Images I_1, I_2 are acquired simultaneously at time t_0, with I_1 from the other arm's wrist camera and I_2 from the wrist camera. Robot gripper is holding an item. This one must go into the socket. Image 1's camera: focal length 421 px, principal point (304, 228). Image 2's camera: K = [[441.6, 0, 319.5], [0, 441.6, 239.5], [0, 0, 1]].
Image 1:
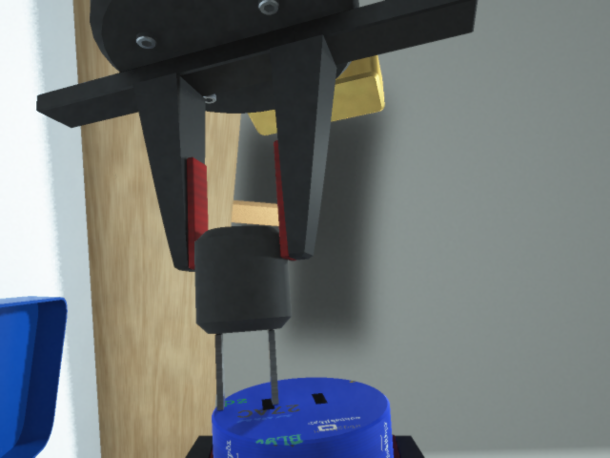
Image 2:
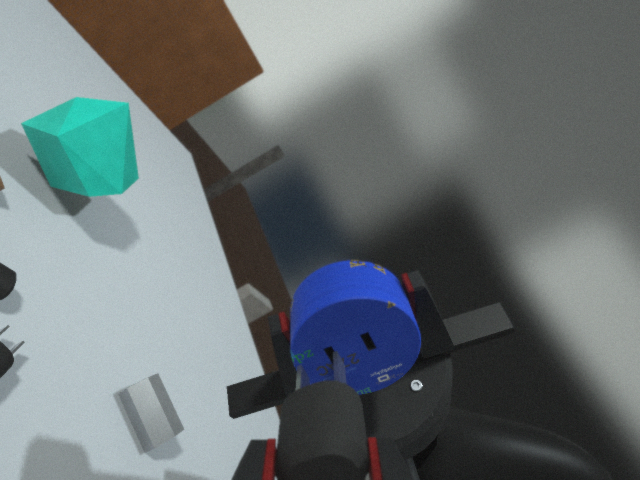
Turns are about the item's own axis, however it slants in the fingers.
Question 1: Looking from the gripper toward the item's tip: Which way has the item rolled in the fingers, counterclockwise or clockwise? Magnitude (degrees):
Counterclockwise, 23.9 deg

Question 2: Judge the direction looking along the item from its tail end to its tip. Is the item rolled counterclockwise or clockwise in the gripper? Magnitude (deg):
Counterclockwise, 23.9 deg

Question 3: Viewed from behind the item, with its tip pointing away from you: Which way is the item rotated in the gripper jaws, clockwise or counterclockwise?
Counterclockwise
